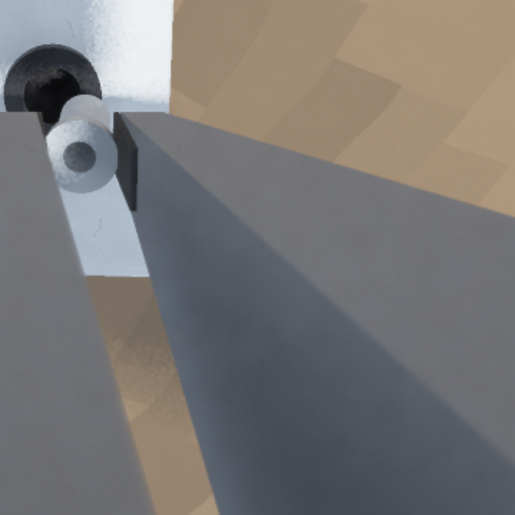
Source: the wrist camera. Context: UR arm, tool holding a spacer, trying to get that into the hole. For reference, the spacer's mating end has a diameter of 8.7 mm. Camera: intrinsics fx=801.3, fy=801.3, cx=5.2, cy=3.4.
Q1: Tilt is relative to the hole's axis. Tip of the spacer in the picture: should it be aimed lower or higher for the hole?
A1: lower
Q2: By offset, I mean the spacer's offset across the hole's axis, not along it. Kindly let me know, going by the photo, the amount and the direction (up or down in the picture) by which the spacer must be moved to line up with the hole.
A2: Up, 1.7 mm
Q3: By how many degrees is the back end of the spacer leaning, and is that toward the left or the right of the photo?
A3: 7°, toward the left.
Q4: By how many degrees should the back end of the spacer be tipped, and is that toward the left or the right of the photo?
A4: 7°, toward the right.
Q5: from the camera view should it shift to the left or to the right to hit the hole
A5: to the left
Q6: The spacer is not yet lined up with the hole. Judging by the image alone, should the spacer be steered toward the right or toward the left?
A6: Toward the left
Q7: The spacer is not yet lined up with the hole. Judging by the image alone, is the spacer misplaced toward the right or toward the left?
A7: Toward the right
